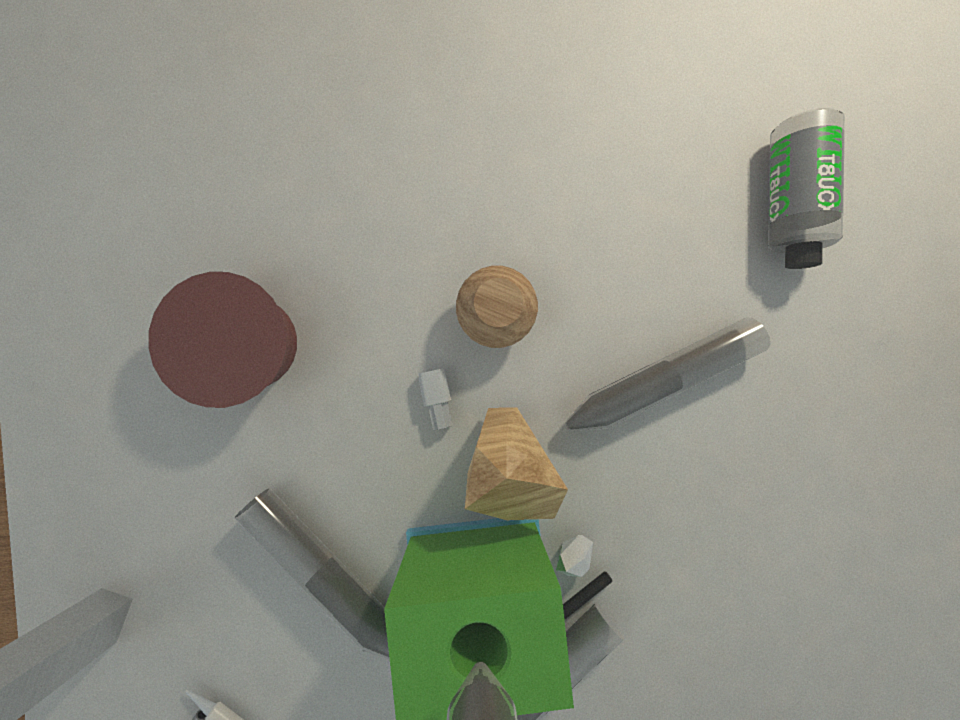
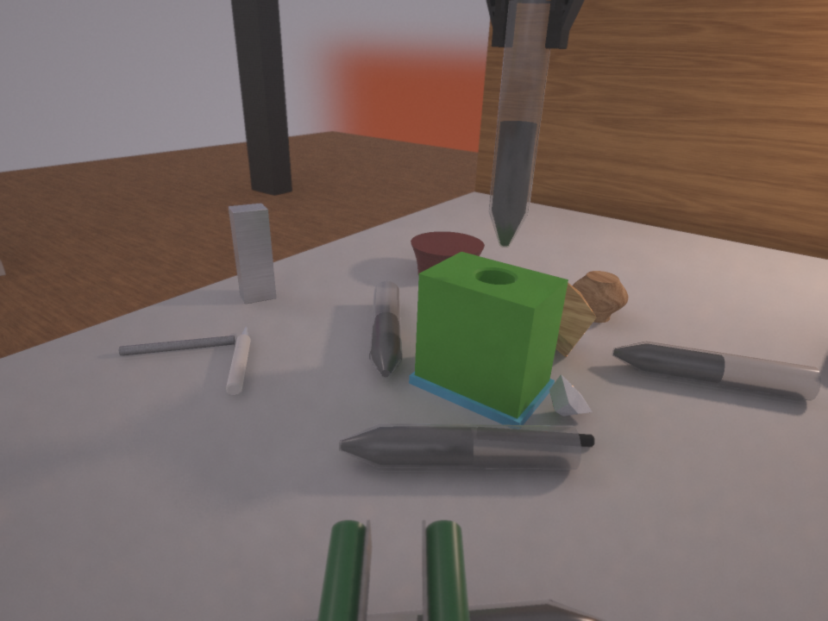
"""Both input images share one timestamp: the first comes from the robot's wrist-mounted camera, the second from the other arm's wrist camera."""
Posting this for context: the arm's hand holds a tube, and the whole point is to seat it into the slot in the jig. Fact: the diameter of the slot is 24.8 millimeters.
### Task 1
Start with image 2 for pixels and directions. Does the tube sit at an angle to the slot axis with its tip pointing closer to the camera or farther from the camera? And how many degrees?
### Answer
Farther, 0.9°

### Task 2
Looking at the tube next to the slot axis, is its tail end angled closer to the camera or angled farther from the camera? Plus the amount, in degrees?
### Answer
Closer, 0.9°

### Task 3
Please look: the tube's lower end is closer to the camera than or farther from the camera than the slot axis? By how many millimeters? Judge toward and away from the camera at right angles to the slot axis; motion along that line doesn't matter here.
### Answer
Farther, 5.3 mm

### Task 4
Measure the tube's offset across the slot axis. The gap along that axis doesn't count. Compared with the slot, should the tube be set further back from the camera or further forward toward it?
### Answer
Further forward
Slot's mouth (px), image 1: [478, 653]
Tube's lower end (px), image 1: [480, 669]
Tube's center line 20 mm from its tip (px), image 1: [481, 714]
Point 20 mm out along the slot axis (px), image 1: [479, 690]
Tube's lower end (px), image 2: [504, 246]
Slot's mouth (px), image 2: [495, 275]
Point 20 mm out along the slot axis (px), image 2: [498, 244]
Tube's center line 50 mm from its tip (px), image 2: [514, 162]
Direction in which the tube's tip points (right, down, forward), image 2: [-0.03, 0.89, 0.46]
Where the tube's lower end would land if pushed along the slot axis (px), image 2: [501, 273]
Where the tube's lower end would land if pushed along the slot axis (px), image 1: [479, 638]
